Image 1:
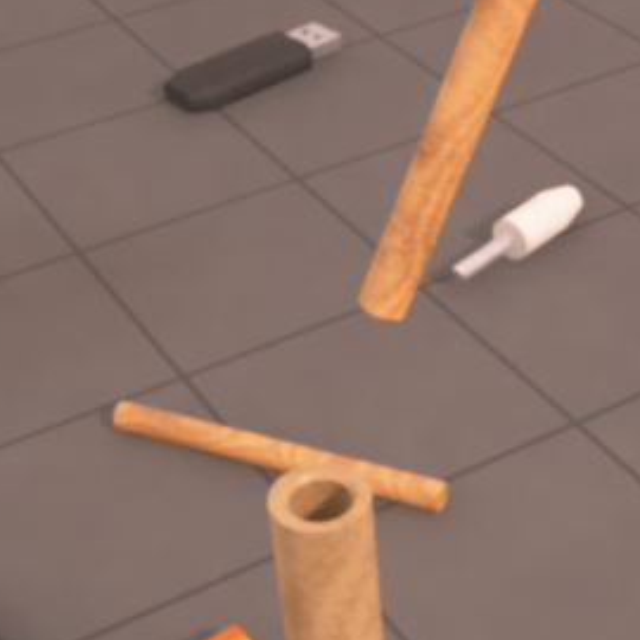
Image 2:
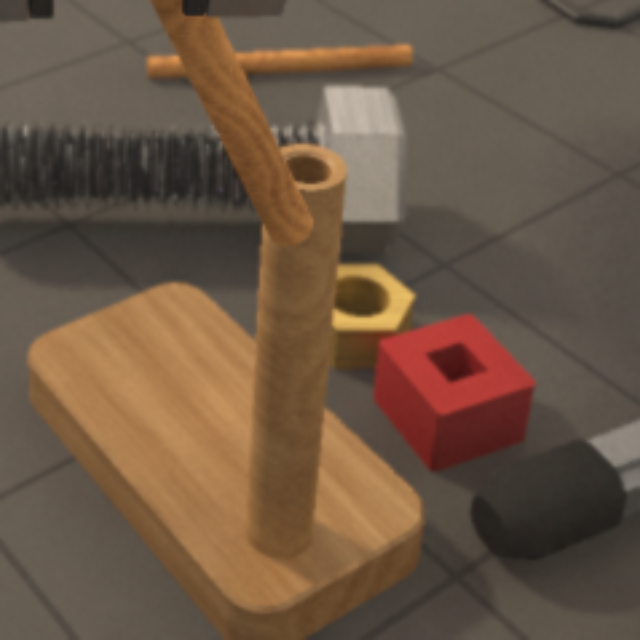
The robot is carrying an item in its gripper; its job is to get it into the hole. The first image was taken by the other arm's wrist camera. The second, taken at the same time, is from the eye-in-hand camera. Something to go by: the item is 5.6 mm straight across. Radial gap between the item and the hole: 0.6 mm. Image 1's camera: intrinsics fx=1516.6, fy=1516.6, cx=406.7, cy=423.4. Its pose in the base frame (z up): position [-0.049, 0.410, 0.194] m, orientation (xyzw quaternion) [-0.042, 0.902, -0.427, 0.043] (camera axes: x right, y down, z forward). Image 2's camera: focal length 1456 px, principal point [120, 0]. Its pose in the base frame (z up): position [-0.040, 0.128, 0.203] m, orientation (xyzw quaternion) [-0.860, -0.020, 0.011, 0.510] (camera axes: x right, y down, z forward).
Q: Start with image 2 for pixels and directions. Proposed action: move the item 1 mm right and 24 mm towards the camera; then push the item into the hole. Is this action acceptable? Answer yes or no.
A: No. That move goes the wrong way. Swing the item's top 20° right and 13° away from the camera, pivoting on its tip. Move the item 1 mm right and 24 mm away from the camera. Then slide it straight in.
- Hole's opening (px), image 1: [319, 496]
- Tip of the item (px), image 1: [380, 308]
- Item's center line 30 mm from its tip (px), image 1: [478, 67]
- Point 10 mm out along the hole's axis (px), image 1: [311, 423]
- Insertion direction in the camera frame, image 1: [0.04, 0.77, 0.63]
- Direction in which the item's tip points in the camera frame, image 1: [-0.35, 0.80, 0.48]
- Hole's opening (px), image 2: [306, 166]
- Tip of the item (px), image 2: [291, 229]
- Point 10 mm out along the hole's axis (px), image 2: [311, 105]
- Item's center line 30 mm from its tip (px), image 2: [206, 54]
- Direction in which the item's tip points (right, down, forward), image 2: [0.38, 0.72, 0.58]
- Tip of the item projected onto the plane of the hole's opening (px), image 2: [288, 277]
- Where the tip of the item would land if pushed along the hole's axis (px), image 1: [384, 361]
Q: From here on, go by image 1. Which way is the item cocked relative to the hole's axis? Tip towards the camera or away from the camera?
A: Towards
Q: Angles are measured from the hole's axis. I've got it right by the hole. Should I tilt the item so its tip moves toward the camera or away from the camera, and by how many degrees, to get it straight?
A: Tip away from the camera, 7°
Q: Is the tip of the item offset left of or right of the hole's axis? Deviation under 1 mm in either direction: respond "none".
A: Right
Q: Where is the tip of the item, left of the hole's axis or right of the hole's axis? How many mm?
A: Right, 8 mm
